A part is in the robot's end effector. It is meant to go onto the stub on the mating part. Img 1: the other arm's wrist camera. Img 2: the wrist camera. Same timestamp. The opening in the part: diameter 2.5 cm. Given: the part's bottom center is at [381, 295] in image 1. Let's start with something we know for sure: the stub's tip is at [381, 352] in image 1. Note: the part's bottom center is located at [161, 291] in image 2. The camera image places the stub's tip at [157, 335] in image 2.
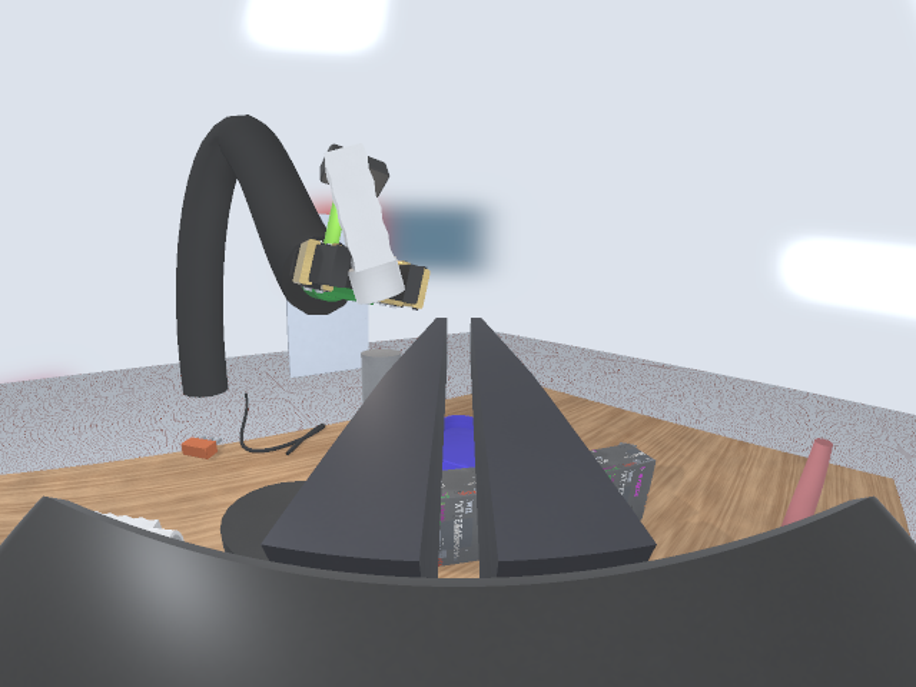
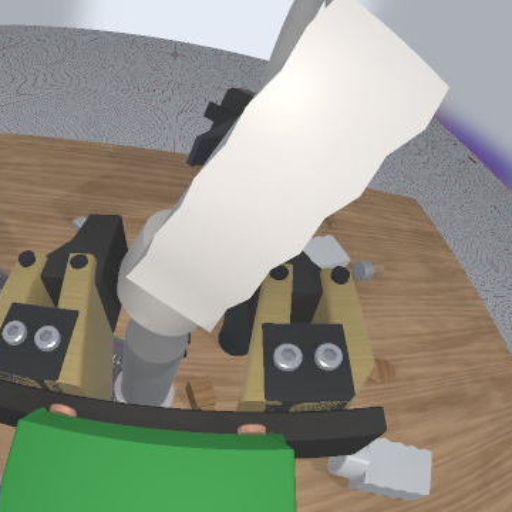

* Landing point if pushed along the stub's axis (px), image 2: [149, 345]
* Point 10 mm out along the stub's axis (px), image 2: [160, 321]
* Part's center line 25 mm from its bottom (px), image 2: [203, 241]
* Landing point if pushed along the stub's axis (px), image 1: [381, 351]
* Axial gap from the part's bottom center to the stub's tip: 34.4 mm
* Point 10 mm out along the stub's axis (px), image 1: [380, 336]

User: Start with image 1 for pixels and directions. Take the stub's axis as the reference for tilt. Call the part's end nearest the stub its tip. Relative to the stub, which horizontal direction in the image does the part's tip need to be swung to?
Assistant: Left

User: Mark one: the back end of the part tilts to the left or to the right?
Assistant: left
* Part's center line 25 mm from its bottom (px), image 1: [369, 256]
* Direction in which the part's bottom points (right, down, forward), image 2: [-0.52, 0.63, 0.57]

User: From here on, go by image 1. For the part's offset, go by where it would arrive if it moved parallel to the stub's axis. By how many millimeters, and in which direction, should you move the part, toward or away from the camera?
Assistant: 5.5 mm toward the camera

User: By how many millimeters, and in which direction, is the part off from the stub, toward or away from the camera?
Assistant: 5.5 mm away from the camera

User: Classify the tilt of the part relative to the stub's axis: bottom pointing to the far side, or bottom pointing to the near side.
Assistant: Far side
